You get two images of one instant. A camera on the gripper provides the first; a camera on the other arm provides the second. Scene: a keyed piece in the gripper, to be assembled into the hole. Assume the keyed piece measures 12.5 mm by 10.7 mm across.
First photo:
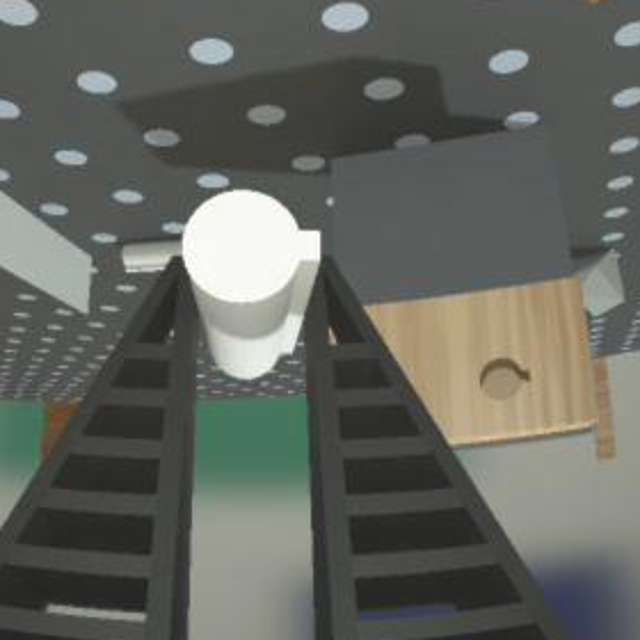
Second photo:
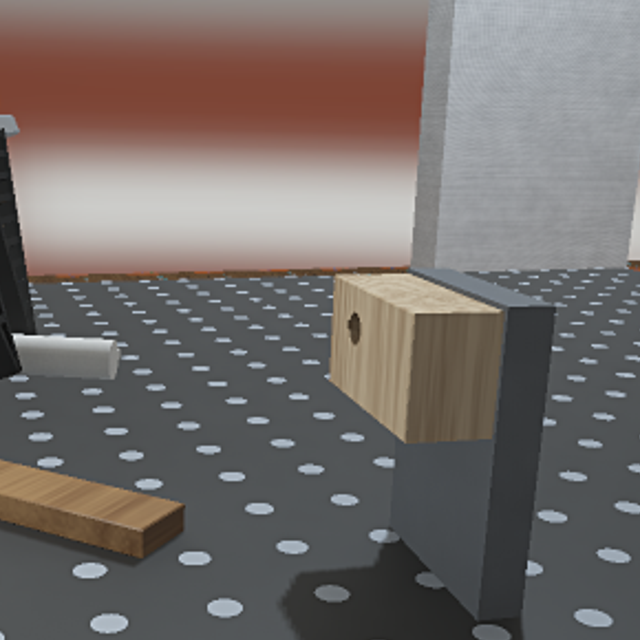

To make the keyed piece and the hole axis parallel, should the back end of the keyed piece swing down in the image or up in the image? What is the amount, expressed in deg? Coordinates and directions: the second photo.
Down, 5°
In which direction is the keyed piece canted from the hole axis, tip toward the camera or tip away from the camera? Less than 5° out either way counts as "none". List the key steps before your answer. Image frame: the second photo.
If it were straight, the keyed piece would be seen about 85° from end-on
It's seen about 103° from end-on
Its back end leans 103 - 85 = 18° away from the camera, so its tip points toward the camera
Answer: Toward
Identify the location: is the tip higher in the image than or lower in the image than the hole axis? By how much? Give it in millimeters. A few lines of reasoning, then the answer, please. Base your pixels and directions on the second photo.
Tip at (113, 359), hole at (354, 328)
Gap along the axis ≈ 82.2 mm
Pushed straight in, it lands at (399, 350)
Its miss has a component of 23.2 px down in the image
Scale that way ≈ 3.26 px/mm
Offset = 23.2 / 3.26 = 7.1 mm
Answer: Lower, 7.1 mm
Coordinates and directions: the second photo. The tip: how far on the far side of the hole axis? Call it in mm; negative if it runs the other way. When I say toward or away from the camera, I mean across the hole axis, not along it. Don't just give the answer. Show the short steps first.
Tip at (113, 359), hole at (354, 328)
Gap along the axis ≈ 82.2 mm
Pushed straight in, it lands at (399, 350)
Its miss has a component of 44.2 px toward the camera
Scale that way ≈ 1.18 px/mm
Offset = 44.2 / 1.18 = 37.5 mm
Answer: -37.5
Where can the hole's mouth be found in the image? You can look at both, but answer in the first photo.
(501, 379)
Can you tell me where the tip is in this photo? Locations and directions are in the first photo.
(245, 344)
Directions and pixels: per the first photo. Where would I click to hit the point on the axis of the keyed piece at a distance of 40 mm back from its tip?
(242, 269)
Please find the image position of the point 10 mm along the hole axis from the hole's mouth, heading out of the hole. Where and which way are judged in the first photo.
(501, 374)
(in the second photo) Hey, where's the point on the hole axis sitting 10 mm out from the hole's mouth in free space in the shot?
(325, 329)
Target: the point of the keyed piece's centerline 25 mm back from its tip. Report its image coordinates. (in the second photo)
(23, 354)
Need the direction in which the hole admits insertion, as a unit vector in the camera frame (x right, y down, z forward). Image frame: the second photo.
[0.97, -0.04, 0.22]
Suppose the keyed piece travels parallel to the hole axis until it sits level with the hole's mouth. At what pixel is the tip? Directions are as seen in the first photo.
(354, 400)
